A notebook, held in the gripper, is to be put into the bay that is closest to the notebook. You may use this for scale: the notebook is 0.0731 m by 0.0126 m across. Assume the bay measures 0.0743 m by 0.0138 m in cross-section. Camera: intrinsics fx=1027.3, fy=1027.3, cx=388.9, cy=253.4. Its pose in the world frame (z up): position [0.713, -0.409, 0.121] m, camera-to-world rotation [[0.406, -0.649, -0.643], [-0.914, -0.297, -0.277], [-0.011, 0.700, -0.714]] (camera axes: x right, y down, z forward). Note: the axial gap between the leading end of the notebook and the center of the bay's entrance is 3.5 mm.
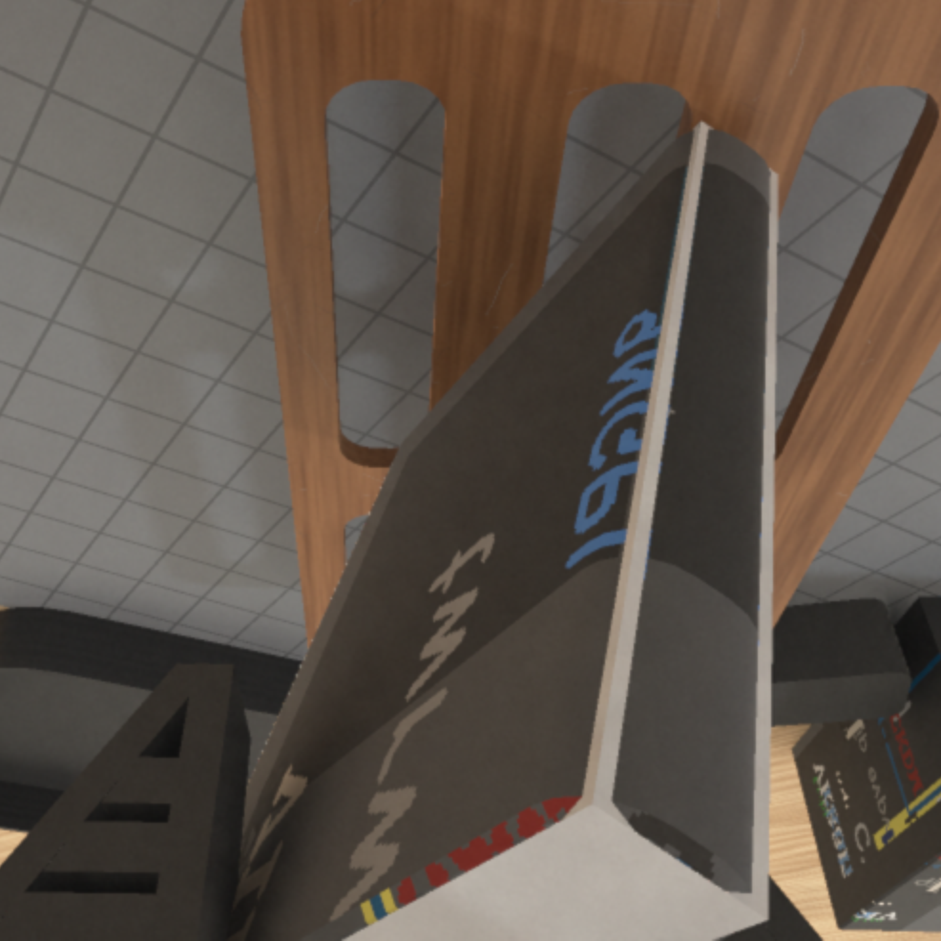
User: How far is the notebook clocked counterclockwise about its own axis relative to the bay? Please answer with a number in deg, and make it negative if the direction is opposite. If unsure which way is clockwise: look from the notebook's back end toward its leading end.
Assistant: -28

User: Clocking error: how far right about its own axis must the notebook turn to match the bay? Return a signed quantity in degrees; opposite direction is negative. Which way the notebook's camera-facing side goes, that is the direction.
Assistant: -28

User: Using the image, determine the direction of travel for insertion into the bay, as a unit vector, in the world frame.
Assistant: [0.00, 0.00, -1.00]

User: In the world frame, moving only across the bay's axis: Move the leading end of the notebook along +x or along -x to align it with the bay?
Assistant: +x

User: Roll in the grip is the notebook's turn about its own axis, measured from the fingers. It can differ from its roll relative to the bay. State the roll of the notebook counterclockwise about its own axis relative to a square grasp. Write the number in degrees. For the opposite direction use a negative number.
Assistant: -29

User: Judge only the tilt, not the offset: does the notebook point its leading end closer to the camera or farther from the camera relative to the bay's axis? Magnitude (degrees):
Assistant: farther, 15°

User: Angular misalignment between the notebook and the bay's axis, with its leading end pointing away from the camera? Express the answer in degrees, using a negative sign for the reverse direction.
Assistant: 15

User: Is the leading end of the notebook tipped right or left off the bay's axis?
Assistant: right

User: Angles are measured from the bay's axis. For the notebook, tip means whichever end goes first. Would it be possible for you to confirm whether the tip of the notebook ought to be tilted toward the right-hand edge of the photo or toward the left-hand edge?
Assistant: It ought to be tilted toward the left-hand edge.

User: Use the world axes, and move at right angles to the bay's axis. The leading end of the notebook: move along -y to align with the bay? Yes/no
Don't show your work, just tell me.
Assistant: yes

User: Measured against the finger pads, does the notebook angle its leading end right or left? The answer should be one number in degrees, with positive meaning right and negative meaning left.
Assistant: 17

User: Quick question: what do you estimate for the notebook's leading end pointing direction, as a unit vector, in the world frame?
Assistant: [-0.05, -0.35, -0.94]

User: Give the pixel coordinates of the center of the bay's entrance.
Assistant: (589, 313)

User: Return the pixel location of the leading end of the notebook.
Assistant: (557, 337)

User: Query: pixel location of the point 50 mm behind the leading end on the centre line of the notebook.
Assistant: (462, 649)

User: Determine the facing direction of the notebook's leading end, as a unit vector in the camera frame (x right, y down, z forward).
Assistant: [0.31, -0.52, 0.80]

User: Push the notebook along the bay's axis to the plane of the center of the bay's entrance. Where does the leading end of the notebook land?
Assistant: (555, 317)
